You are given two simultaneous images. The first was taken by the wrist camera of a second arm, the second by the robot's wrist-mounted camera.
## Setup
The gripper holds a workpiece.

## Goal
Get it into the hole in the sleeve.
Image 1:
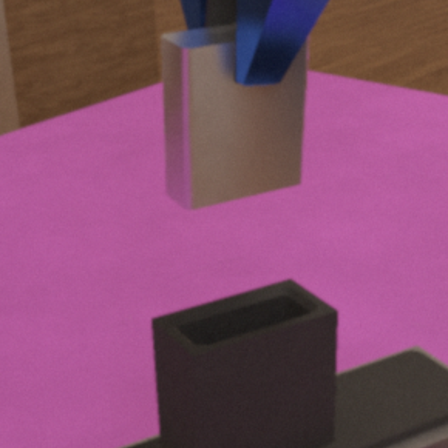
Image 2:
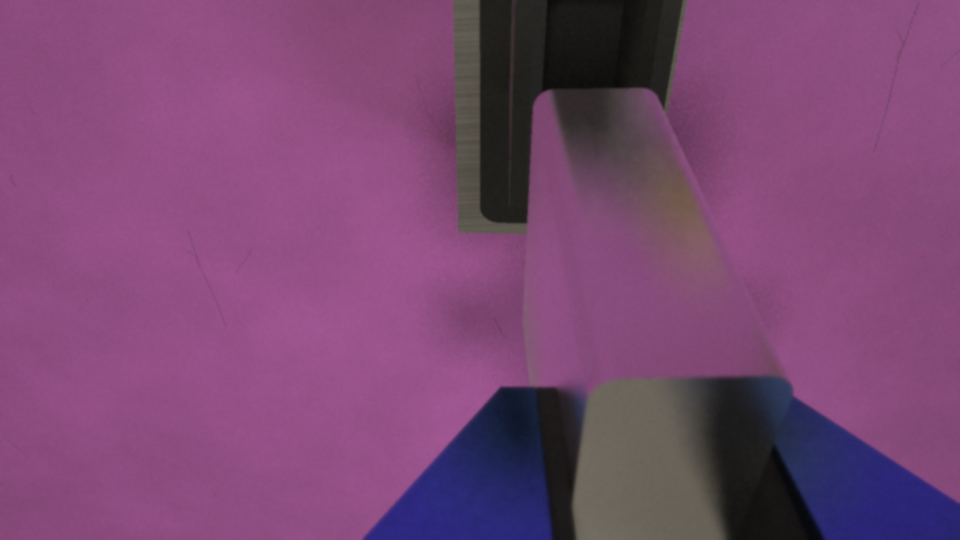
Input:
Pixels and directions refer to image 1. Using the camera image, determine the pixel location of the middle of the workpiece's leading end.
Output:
x=234, y=187
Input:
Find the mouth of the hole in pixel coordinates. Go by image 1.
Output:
x=244, y=314
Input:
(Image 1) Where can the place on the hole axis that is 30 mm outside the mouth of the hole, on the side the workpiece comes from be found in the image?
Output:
x=243, y=218
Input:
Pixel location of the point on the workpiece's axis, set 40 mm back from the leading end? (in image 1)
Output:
x=236, y=40
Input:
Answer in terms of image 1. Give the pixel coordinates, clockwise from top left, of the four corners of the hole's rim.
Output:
x=174, y=320, x=286, y=288, x=314, y=308, x=199, y=343
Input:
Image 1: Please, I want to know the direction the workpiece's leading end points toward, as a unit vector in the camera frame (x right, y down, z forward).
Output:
[-0.01, 0.84, 0.54]
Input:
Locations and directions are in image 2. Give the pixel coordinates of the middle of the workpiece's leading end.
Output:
x=583, y=225
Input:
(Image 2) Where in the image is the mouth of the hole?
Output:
x=589, y=88
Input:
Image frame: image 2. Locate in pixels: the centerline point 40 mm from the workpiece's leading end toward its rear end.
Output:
x=649, y=509
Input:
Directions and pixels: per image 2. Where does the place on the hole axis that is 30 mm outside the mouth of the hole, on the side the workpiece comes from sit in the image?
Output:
x=608, y=190
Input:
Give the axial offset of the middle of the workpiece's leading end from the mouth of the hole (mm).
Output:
37.6 mm
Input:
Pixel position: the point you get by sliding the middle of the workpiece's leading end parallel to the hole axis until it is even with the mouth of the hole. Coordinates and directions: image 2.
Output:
x=565, y=88
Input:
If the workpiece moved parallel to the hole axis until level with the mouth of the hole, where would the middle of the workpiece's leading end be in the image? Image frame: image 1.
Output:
x=237, y=309
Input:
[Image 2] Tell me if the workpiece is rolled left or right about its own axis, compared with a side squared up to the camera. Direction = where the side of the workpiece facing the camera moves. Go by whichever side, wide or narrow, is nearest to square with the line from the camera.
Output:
right
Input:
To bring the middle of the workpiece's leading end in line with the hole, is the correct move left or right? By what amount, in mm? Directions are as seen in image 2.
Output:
right, 3.8 mm
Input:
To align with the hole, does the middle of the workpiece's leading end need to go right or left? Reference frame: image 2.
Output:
right
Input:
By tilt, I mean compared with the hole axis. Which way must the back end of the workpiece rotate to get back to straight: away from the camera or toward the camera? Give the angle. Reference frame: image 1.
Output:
Away from the camera, 3°
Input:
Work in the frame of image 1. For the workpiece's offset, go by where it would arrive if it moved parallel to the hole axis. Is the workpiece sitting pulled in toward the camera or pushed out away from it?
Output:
Pushed out away from the camera, 3.3 mm.
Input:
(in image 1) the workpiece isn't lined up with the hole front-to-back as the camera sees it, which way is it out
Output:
back, away from the camera
